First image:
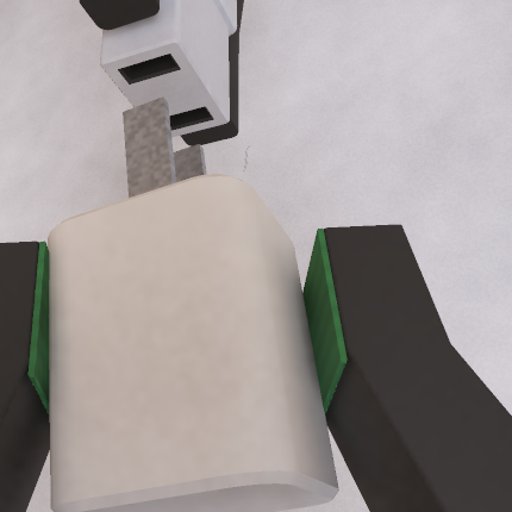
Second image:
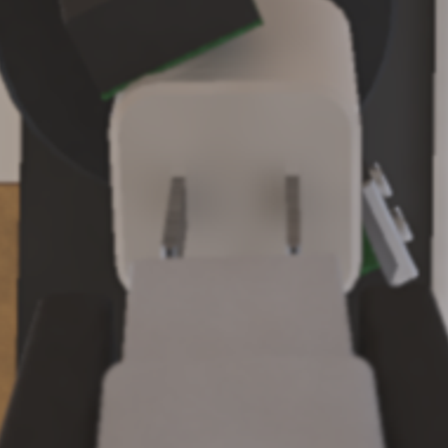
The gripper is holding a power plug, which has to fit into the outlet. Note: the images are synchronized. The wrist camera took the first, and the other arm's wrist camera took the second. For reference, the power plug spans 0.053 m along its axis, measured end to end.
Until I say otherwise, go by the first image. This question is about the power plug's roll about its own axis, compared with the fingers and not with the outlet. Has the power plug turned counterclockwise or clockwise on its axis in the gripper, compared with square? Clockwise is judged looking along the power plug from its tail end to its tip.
counterclockwise
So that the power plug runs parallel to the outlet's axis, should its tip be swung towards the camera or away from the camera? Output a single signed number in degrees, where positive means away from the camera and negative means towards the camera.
-1
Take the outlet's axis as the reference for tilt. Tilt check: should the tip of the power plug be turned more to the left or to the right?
right
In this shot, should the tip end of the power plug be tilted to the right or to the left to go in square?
It should be tilted to the right.
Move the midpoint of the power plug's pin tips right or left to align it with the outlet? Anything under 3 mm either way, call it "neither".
neither
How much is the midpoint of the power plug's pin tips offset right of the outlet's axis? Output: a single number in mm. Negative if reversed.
0
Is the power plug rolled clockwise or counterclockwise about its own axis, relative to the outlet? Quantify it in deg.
0°
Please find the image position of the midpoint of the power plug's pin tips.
(164, 129)
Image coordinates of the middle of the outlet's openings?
(168, 95)
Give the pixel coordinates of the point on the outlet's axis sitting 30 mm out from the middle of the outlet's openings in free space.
(162, 277)
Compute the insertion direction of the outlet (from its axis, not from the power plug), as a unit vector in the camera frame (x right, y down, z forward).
[0.02, -0.90, 0.43]
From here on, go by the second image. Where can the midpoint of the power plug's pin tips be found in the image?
(231, 273)
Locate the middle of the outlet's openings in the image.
(236, 308)
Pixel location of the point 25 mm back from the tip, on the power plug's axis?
(237, 177)
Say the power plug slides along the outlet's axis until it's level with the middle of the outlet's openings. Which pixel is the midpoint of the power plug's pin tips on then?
(232, 307)
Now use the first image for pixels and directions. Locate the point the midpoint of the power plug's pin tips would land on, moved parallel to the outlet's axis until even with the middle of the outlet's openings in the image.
(165, 94)
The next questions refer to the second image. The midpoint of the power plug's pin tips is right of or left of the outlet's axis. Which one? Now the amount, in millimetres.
0 mm
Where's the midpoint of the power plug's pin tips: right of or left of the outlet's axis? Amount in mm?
0 mm
